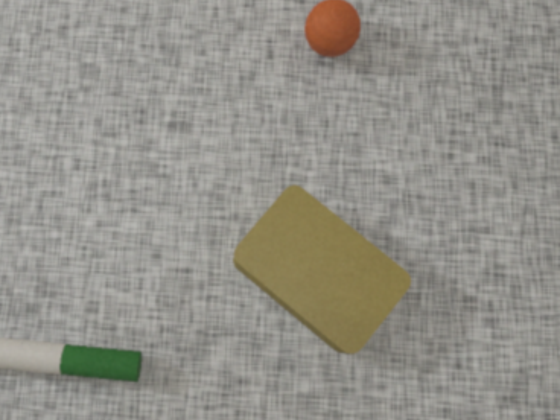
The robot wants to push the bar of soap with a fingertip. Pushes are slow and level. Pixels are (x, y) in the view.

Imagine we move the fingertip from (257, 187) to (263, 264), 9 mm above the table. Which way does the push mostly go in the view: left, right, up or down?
down

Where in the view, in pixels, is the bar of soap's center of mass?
(318, 270)

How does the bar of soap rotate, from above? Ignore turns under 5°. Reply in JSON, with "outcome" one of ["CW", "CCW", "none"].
{"outcome": "CCW"}
